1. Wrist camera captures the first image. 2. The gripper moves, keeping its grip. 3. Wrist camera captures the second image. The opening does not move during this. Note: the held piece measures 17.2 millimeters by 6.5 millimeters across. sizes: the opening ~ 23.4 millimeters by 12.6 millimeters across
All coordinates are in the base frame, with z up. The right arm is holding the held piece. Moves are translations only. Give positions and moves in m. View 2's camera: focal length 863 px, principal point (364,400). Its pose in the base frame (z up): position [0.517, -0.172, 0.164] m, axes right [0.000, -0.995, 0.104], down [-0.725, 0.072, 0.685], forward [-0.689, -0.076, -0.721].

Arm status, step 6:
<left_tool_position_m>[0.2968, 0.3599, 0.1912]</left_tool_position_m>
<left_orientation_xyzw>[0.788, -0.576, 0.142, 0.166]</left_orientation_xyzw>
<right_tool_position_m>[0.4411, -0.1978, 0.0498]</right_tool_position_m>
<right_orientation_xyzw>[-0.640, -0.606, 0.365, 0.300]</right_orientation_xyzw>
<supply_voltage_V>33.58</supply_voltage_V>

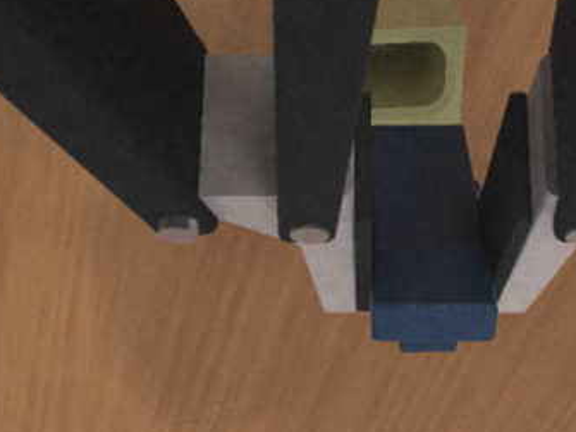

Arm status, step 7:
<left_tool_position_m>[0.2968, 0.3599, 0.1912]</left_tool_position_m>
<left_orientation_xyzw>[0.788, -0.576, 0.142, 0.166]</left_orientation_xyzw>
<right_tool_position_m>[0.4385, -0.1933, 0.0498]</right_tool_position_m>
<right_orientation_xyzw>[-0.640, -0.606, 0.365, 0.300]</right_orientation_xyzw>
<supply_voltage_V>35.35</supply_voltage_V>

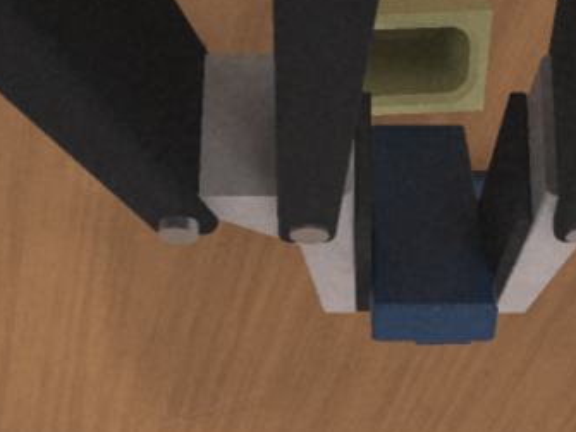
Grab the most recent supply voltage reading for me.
35.35 V
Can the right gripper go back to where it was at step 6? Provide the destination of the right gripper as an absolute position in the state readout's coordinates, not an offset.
[0.4411, -0.1978, 0.0498]
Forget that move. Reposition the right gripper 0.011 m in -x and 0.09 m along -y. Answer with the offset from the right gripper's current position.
[-0.0110, -0.0900, 0.0000]
